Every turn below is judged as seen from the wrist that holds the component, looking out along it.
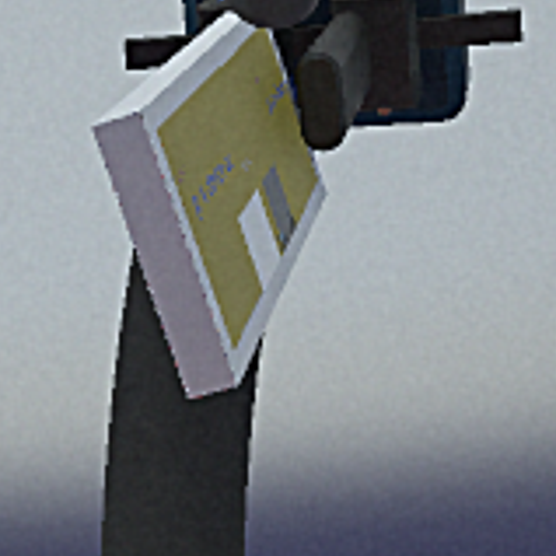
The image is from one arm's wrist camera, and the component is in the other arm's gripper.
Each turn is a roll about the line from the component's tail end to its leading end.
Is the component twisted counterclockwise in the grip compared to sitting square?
no
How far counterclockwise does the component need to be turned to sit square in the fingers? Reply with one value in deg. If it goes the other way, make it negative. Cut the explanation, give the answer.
14
